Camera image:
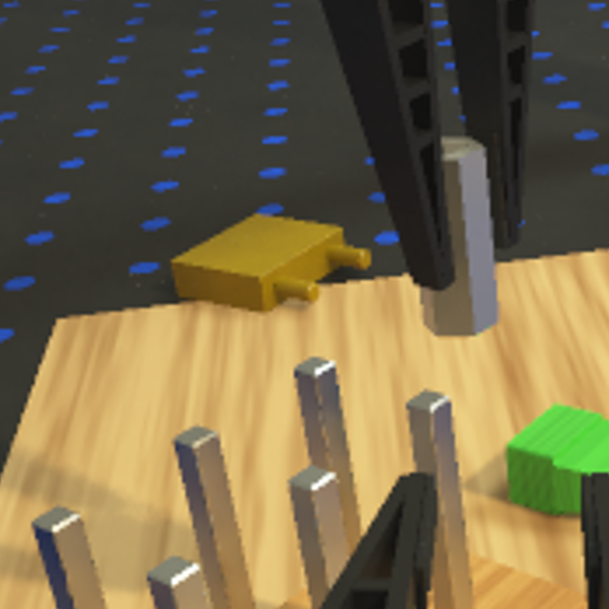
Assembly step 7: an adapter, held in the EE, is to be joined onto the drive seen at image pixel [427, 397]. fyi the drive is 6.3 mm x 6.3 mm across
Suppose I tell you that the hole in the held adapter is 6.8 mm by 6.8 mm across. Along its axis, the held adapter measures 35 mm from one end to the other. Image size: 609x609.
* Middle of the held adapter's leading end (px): (461, 323)
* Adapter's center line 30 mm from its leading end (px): (446, 174)
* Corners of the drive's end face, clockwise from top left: (408, 400), (426, 388), (447, 395), (429, 407)
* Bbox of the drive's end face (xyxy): [408, 388, 447, 407]
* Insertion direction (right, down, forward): [0.08, 0.86, 0.50]
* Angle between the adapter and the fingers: 4°
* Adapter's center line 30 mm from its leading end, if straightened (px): (444, 176)
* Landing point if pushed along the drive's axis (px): (466, 375)
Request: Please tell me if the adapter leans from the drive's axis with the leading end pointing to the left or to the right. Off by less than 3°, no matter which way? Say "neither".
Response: neither
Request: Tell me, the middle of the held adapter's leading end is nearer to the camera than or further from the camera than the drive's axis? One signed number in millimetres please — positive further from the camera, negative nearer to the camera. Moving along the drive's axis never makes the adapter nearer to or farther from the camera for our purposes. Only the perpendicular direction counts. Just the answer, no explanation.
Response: 8
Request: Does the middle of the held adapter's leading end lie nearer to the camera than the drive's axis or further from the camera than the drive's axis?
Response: Further
